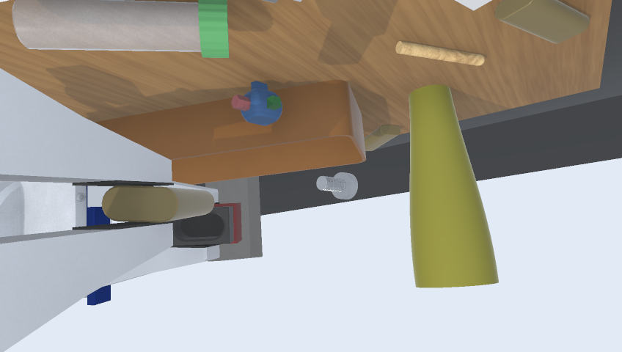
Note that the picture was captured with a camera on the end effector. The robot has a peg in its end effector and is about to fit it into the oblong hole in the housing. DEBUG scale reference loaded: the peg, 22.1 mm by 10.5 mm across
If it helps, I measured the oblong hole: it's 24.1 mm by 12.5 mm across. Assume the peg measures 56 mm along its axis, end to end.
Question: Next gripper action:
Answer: Roll the peg 4° counterclockwise, as seen from its back end. Shift the peg 2.0 mm left and 12.0 mm down in the image. Then guide it straight in.

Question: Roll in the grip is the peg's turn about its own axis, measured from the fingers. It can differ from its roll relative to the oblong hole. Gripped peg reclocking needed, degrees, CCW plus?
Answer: +4°

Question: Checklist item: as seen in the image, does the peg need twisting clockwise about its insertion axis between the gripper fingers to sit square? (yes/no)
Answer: No

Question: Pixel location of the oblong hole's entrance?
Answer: [198, 226]

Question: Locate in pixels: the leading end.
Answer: [188, 202]

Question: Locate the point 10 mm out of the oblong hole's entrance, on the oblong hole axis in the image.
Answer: [193, 227]

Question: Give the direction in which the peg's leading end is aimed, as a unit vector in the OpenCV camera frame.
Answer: [-0.04, 0.05, 1.00]

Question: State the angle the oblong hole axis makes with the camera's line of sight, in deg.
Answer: 13°

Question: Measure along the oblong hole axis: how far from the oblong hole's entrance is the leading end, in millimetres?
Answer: Can't tell exactly when looking along the axis: about 10 to 32 mm. A side view would settle it.

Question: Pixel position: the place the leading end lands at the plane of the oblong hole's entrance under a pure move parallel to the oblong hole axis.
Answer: [203, 201]
